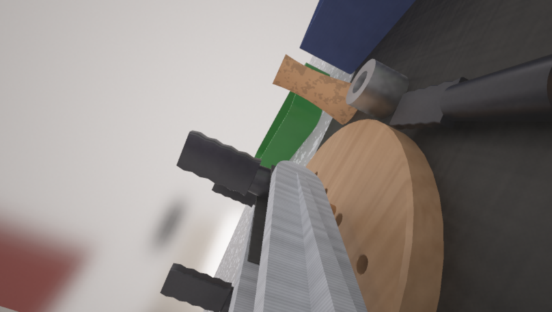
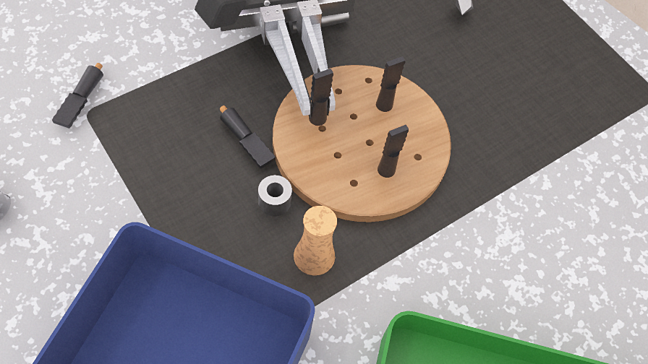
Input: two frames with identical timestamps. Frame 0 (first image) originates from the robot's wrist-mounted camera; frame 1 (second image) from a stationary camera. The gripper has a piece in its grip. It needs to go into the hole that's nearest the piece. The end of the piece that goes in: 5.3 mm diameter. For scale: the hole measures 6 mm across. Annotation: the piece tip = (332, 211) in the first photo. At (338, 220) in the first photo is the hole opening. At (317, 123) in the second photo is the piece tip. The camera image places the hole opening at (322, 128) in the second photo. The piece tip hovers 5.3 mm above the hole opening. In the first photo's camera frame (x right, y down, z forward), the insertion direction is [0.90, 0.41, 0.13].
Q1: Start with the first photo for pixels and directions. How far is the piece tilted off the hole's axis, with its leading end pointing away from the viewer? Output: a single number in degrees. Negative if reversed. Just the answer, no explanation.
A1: 0
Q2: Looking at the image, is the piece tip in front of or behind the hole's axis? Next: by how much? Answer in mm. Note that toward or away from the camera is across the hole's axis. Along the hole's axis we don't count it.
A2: 3.9 mm in front
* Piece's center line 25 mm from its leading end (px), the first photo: (277, 187)
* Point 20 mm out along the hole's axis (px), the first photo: (296, 202)
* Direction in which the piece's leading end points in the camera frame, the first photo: [0.90, 0.41, 0.13]
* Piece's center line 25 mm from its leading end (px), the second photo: (319, 105)
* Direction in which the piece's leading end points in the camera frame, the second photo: [-0.08, 0.48, 0.87]
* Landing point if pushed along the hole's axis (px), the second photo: (316, 127)
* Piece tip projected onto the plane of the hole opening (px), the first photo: (344, 216)
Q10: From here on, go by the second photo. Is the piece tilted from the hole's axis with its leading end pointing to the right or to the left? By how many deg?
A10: 0°
